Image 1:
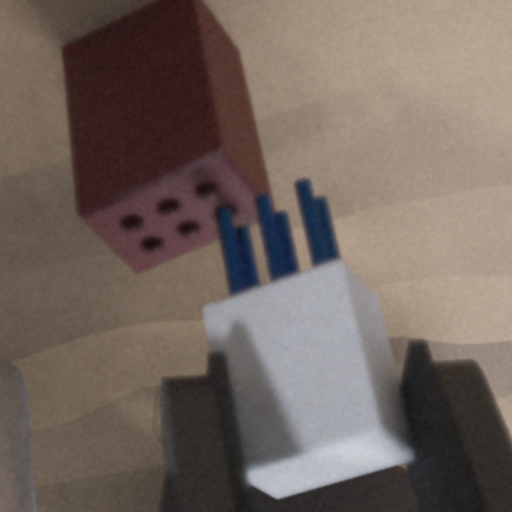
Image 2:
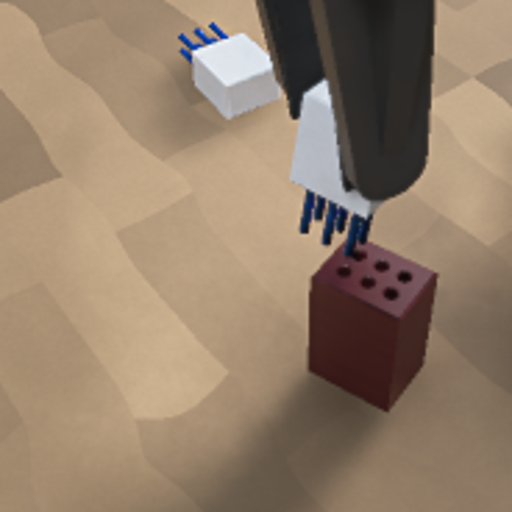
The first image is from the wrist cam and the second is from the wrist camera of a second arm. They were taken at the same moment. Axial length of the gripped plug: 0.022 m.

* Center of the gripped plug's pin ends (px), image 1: x=271, y=206
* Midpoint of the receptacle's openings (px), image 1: x=178, y=218
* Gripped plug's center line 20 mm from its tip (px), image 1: x=320, y=442
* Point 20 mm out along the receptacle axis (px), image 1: x=212, y=430
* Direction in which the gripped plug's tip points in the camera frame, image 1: [-0.12, -0.83, 0.55]
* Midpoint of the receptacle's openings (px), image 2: x=374, y=274
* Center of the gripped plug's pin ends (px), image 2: x=332, y=236
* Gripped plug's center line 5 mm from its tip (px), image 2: x=339, y=207
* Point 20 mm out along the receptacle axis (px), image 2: x=384, y=158
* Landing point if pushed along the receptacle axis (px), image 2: x=332, y=243
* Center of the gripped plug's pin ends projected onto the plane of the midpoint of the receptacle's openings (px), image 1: x=268, y=192
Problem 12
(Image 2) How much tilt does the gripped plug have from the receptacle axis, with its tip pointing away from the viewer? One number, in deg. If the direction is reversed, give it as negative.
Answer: -6
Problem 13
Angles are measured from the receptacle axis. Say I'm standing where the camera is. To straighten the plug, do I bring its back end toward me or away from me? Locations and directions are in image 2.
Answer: Toward
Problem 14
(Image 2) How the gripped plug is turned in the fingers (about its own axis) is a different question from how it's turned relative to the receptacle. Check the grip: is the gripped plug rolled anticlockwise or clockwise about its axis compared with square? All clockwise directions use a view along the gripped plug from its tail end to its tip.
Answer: Anticlockwise
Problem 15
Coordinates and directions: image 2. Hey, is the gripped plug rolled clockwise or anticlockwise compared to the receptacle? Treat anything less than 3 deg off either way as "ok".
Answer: ok
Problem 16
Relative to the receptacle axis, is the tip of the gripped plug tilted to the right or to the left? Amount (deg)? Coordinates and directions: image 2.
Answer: Left, 7 deg
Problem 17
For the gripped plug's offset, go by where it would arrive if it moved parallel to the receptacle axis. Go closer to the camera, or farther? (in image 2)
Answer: Closer.
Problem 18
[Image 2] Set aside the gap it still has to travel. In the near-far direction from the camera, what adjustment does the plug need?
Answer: Move it nearer the camera.
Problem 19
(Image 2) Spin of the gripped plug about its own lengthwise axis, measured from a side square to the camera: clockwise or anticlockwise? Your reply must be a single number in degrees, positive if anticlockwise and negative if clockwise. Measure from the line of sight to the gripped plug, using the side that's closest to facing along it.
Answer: -24
